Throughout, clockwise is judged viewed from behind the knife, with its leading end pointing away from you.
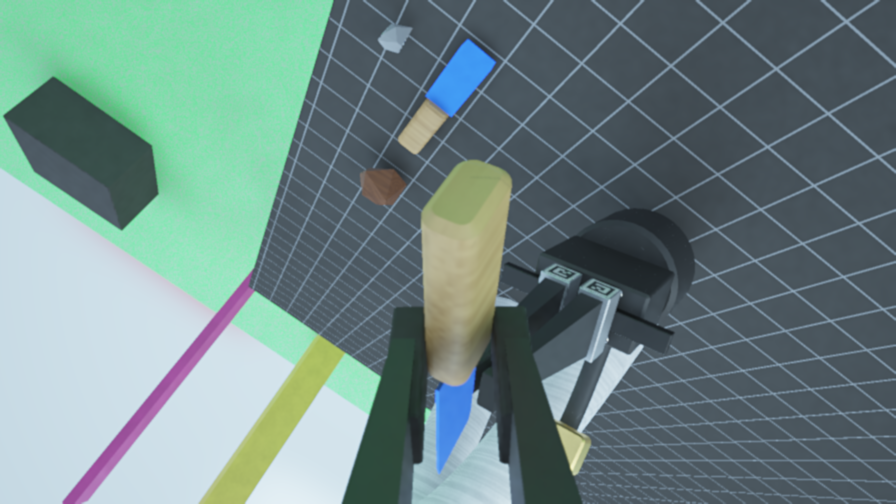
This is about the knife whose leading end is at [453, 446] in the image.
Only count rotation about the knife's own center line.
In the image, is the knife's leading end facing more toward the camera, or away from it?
Away
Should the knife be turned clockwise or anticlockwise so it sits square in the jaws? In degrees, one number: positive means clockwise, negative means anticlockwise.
-28
